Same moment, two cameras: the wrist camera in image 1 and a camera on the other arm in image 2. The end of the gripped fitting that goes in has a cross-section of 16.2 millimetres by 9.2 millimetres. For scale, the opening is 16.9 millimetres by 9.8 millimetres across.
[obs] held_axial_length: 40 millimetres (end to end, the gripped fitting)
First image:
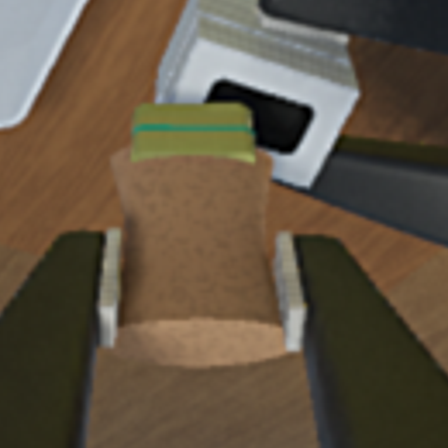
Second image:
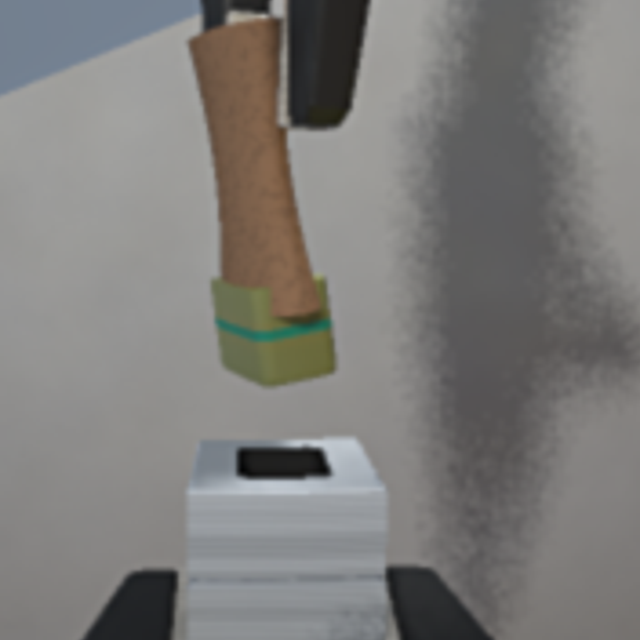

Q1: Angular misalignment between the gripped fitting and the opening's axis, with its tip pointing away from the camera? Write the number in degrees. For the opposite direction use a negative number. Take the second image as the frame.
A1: 5
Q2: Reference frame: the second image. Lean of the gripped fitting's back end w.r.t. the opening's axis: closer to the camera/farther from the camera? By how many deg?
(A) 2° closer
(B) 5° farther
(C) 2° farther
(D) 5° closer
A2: D
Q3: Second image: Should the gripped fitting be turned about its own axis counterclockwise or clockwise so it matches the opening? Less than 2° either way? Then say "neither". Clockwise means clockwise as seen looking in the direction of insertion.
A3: Clockwise
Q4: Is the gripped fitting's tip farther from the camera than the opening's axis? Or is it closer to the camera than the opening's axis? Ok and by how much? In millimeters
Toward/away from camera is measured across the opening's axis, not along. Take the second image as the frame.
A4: Farther, 10 mm
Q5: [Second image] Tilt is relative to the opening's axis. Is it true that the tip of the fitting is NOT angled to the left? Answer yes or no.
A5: yes
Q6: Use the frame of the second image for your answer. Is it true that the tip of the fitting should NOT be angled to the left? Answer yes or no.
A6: no
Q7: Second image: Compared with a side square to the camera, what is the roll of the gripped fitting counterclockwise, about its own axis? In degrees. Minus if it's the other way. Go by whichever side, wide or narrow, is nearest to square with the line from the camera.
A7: 20
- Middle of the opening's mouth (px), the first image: (255, 117)
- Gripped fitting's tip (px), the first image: (191, 126)
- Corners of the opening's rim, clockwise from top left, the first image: (215, 74), (319, 108), (293, 158), (191, 126)
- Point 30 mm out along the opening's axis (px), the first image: (267, 232)
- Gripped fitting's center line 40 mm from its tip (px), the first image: (199, 343)
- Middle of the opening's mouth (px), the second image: (282, 461)
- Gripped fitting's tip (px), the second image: (277, 370)
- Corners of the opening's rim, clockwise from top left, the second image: (236, 446), (322, 445), (335, 478), (235, 479)
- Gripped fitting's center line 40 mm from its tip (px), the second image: (233, 32)
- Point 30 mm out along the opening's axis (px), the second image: (281, 187)
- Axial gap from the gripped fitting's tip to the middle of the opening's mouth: 9 mm
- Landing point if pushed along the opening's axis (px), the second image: (277, 443)
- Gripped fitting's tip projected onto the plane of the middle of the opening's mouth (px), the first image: (191, 97)
